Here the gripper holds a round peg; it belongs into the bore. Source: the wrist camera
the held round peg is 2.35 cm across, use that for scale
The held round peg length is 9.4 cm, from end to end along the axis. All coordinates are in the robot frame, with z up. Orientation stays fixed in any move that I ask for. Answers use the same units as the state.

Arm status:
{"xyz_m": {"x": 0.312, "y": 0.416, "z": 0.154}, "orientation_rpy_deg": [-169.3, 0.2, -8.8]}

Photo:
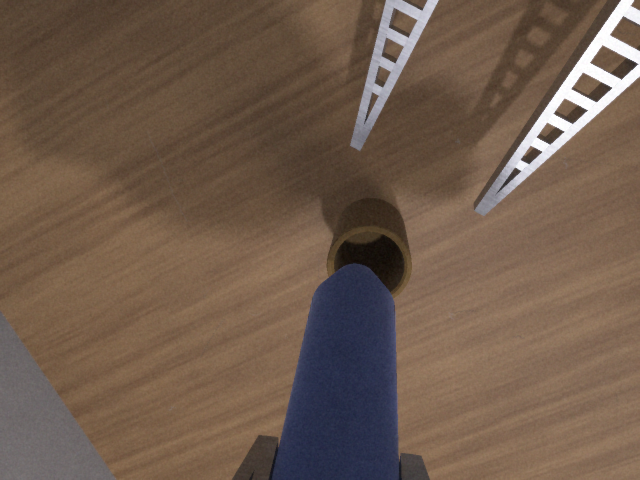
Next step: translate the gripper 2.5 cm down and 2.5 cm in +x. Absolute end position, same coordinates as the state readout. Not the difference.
{"x": 0.337, "y": 0.416, "z": 0.129}
